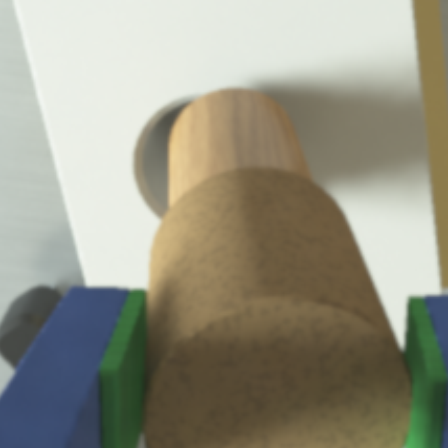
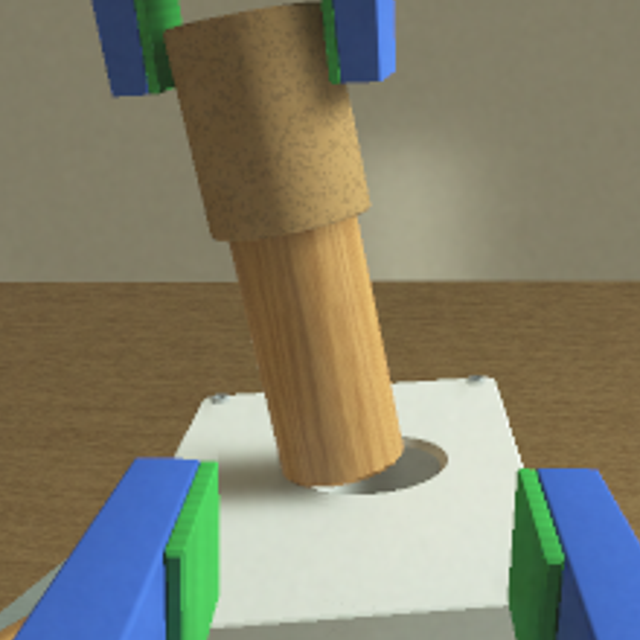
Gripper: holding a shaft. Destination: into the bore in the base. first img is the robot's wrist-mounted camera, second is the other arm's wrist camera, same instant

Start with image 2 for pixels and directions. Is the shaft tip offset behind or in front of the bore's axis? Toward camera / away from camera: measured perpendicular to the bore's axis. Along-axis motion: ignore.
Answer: In front
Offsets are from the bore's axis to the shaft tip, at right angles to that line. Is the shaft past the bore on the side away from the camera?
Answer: No
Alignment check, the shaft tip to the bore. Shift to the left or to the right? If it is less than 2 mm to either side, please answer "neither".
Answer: Right
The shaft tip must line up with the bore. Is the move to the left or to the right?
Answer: Right
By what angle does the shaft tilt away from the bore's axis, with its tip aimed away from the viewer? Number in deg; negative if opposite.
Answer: -1
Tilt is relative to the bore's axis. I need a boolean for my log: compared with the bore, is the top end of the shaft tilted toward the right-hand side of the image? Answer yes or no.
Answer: no
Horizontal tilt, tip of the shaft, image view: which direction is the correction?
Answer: Left
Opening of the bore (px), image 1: (211, 167)
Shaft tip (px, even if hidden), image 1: (233, 146)
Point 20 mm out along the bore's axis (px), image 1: (203, 204)
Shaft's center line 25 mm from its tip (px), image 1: (241, 190)
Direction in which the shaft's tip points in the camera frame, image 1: [-0.16, -0.36, 0.92]
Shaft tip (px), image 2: (344, 463)
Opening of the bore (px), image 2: (372, 463)
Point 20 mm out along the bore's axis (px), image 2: (365, 380)
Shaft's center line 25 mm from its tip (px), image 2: (321, 359)
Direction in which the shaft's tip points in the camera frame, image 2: [0.18, 0.95, 0.24]
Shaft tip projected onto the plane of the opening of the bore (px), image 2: (345, 474)
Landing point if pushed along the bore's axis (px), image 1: (234, 142)
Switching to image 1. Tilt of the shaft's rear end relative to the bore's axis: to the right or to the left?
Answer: Right
